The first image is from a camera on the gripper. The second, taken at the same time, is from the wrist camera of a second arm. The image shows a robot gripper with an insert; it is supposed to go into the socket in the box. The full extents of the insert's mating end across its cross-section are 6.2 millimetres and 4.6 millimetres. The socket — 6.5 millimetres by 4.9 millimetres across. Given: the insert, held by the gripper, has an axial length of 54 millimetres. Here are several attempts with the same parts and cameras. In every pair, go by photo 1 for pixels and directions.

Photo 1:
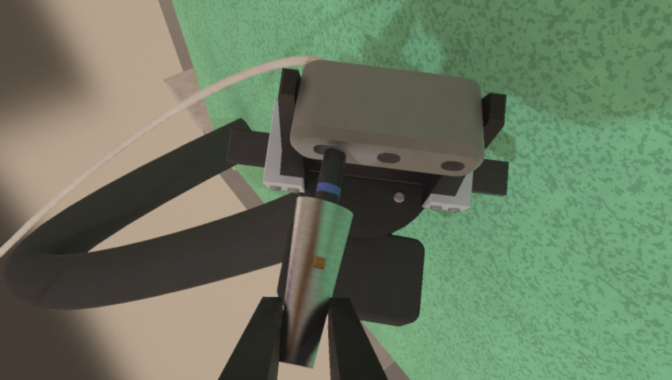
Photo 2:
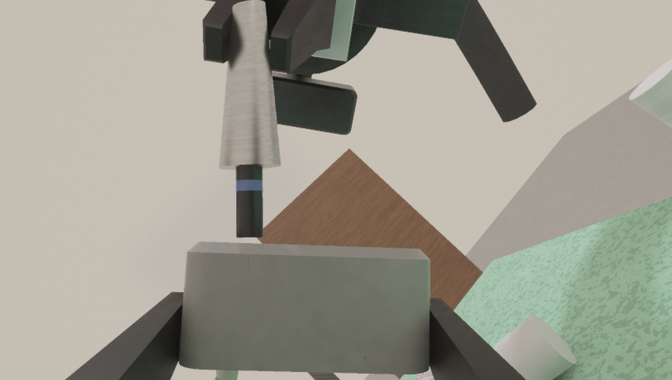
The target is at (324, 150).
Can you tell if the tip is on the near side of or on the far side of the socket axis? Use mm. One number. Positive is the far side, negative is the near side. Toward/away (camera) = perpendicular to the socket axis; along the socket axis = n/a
-1.1

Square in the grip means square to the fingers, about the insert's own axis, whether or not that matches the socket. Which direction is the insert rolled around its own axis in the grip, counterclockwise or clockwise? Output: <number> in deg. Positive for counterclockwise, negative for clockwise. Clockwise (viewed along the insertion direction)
-20

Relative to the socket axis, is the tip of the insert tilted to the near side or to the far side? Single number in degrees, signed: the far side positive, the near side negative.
-2

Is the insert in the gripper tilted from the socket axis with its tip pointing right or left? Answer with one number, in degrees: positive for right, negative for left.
3

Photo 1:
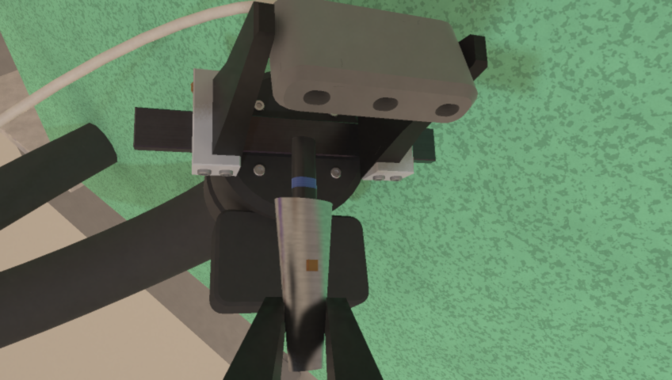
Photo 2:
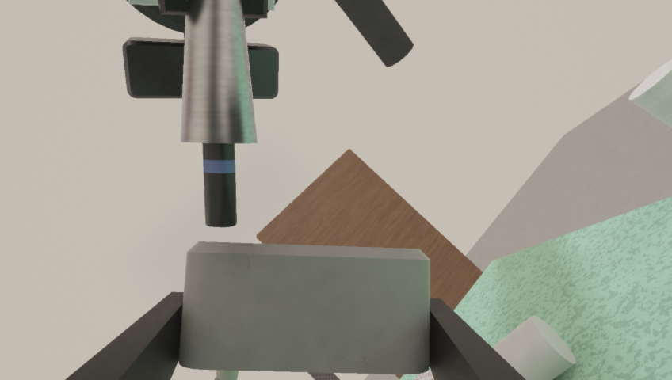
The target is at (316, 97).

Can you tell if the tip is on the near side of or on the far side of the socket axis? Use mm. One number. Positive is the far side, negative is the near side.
11.0

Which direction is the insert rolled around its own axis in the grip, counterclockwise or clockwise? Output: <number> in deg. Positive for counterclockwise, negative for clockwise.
-29

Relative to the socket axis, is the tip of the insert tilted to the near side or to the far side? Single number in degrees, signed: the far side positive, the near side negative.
-15

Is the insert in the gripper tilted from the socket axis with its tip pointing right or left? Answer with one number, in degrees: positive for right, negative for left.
7

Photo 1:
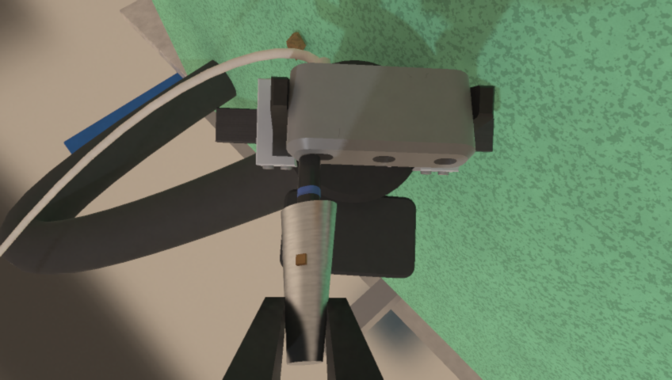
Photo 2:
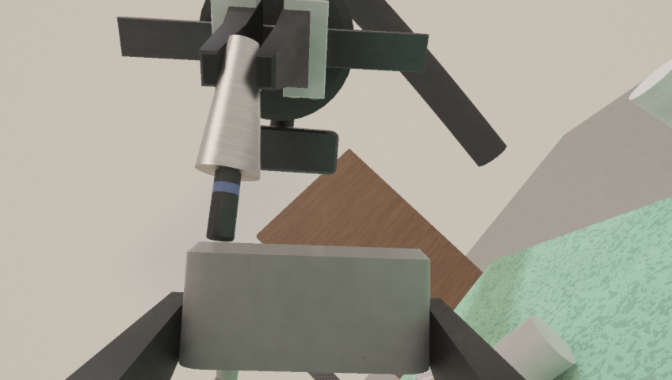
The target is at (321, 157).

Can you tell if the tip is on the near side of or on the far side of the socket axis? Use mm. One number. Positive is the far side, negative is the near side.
-0.3

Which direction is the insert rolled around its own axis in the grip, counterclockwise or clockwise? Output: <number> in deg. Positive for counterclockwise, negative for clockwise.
24

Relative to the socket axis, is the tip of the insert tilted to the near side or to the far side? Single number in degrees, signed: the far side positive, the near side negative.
14

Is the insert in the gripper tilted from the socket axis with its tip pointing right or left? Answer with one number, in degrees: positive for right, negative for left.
-1

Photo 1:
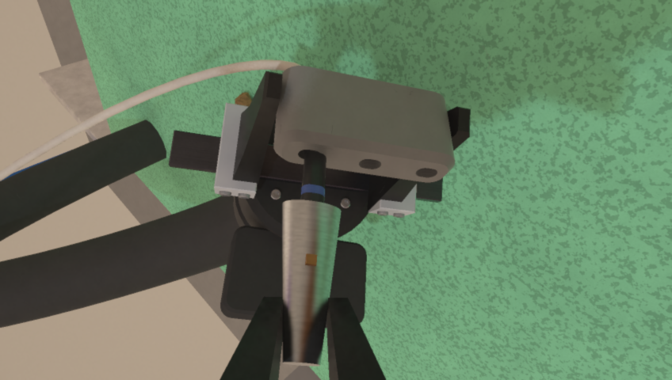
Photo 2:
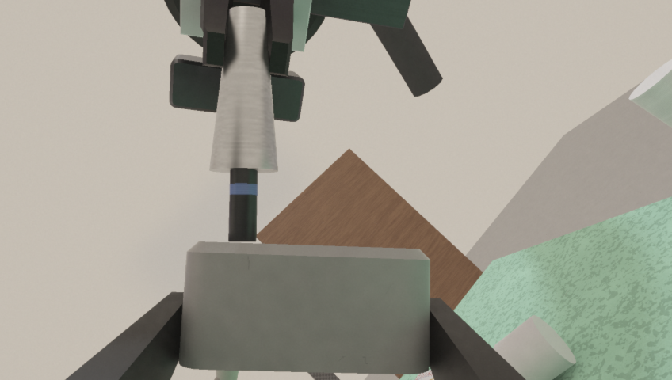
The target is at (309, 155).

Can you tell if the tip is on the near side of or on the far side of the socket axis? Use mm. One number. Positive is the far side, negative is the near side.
0.4

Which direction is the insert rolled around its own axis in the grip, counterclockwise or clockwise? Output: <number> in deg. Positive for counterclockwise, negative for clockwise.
-11

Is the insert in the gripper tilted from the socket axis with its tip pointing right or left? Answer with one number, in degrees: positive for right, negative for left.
2
